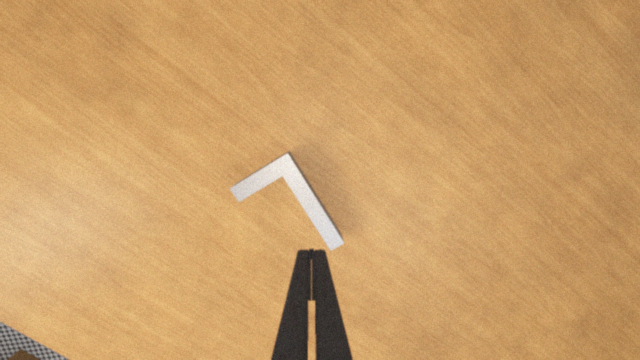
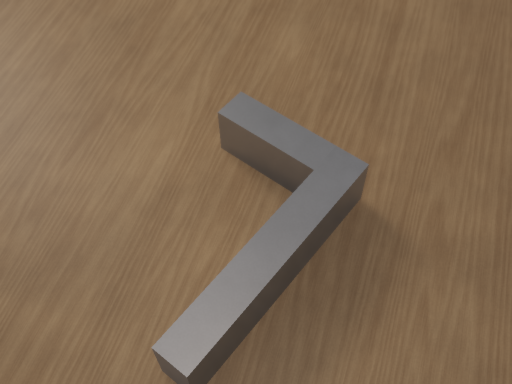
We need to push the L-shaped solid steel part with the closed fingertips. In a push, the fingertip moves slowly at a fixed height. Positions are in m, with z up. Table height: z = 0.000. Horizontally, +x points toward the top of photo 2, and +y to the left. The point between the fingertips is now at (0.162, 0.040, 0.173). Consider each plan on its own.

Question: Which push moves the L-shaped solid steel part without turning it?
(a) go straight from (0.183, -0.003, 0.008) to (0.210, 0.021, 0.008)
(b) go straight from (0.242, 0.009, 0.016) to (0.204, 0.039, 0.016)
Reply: (b)
